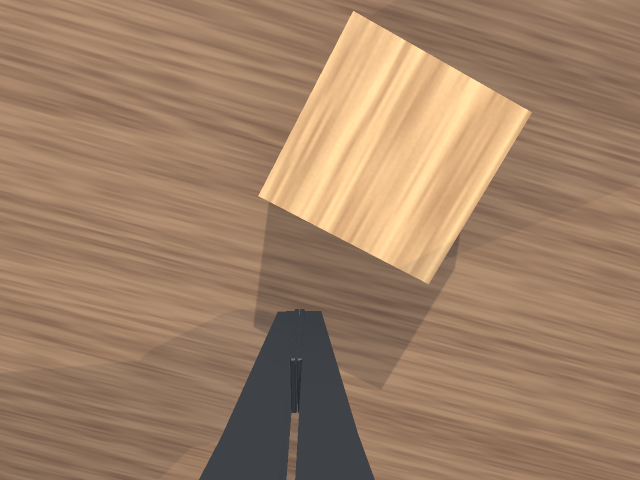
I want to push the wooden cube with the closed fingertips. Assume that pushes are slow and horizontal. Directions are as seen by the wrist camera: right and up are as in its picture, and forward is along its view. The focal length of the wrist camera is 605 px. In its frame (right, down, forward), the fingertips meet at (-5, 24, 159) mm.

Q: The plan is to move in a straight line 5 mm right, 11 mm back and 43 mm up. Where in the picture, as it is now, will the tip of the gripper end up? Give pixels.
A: (320, 162)

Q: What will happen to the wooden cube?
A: It slides, and turns clockwise by about 25° (seen from above).
